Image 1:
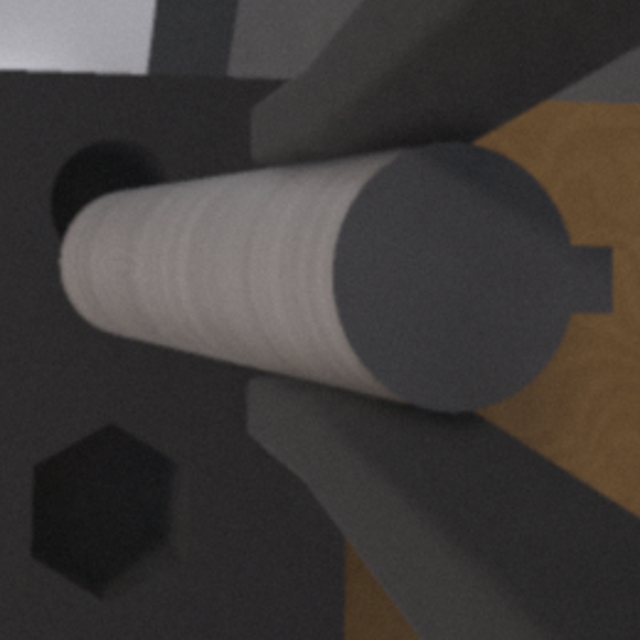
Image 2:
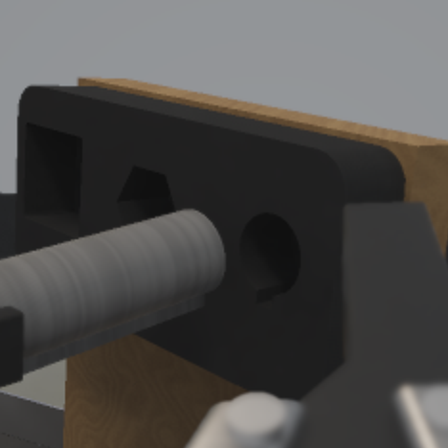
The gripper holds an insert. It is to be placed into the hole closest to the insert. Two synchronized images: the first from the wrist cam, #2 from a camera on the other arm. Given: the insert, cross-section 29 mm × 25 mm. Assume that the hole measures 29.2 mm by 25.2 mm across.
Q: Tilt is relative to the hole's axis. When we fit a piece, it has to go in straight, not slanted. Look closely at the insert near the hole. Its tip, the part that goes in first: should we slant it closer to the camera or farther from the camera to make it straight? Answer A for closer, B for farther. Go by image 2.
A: B
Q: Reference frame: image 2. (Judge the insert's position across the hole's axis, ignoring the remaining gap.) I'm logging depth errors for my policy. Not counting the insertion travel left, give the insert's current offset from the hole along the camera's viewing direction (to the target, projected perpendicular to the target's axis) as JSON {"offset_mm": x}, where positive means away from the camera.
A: {"offset_mm": 10.1}
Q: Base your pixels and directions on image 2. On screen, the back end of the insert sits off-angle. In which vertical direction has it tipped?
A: Down
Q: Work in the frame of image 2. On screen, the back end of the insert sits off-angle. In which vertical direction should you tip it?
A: Up
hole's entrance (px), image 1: (115, 204)
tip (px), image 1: (130, 263)
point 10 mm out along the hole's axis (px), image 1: (125, 202)
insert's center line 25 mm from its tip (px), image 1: (181, 265)
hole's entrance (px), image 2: (269, 254)
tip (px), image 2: (195, 251)
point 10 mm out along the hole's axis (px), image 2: (245, 258)
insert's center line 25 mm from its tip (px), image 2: (126, 273)
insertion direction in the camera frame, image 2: [0.69, -0.13, 0.72]
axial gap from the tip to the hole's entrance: 19.6 mm
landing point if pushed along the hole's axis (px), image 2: (243, 243)
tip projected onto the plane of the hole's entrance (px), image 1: (110, 263)
